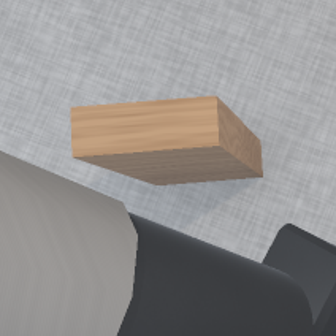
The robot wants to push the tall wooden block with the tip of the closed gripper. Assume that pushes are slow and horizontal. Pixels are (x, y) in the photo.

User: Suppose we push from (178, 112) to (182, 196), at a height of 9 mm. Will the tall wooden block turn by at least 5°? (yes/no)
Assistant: yes
